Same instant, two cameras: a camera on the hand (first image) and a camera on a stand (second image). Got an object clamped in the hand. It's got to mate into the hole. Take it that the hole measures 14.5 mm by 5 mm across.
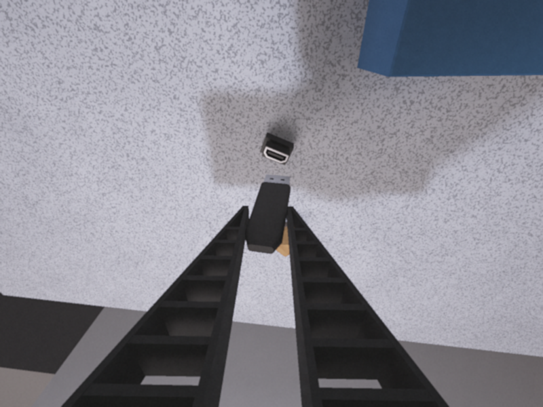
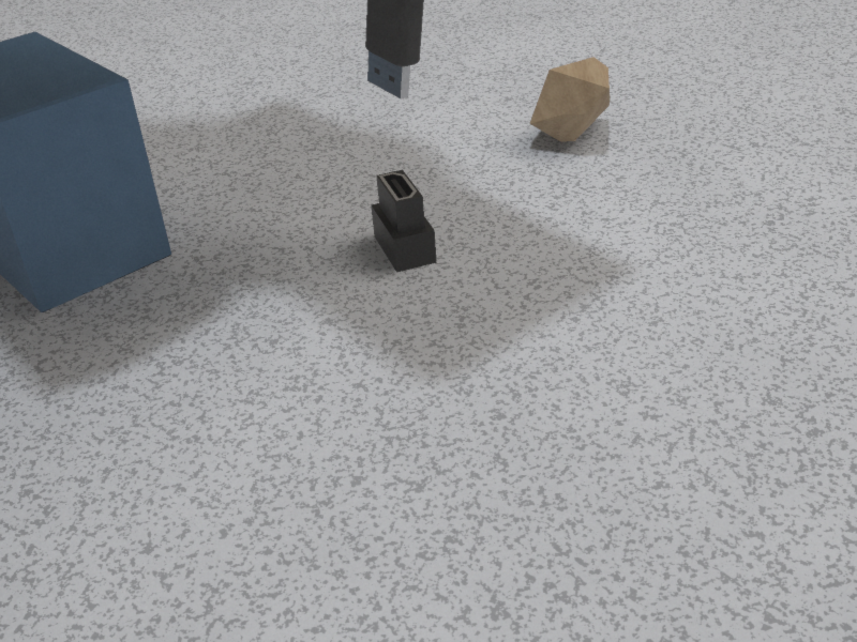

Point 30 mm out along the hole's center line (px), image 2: [389, 81]
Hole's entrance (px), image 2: [399, 185]
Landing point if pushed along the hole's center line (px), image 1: [280, 159]
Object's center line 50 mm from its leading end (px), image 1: [260, 247]
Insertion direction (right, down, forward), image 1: [0.08, -0.58, 0.81]
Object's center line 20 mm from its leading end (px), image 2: [394, 13]
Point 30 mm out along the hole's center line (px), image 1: [271, 177]
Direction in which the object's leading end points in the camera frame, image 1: [0.17, -0.66, 0.73]
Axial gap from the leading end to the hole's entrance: 26.4 mm
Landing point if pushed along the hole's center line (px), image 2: [398, 178]
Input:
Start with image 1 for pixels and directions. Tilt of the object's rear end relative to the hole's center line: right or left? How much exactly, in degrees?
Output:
Left, 4 degrees
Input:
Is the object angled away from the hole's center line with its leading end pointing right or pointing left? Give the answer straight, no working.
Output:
Right
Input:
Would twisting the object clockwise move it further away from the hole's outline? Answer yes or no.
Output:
No
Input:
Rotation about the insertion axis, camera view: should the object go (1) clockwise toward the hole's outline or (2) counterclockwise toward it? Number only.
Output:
1
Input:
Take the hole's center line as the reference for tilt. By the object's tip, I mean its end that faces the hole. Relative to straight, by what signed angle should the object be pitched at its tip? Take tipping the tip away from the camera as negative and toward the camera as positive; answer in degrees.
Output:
-7°
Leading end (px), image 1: [278, 178]
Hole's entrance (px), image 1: [275, 155]
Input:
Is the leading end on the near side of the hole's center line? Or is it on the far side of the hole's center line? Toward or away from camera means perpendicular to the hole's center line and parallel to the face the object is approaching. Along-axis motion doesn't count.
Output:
Far side
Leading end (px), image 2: [390, 88]
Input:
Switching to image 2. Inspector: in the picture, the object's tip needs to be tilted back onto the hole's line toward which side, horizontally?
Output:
Right
